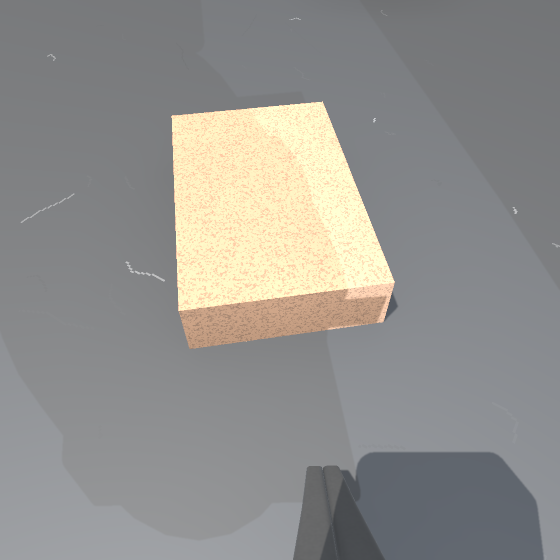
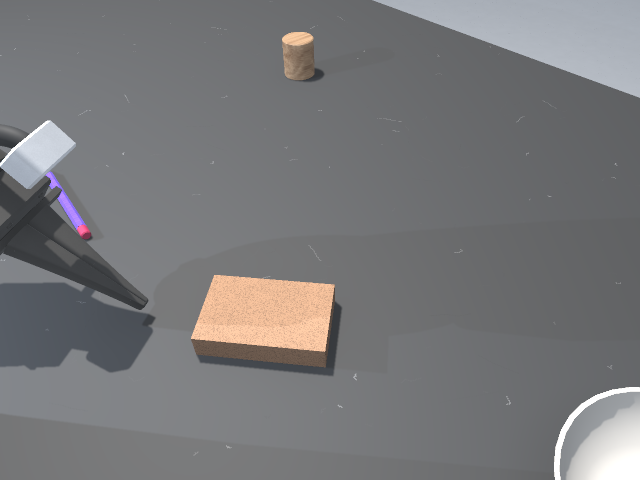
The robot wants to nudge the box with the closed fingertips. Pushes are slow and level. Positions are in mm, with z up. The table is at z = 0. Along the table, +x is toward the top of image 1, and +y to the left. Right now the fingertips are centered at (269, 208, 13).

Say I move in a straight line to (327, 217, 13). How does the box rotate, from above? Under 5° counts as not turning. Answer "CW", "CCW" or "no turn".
no turn

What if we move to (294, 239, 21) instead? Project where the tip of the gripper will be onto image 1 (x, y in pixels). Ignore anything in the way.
(201, 372)

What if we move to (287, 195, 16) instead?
(370, 405)
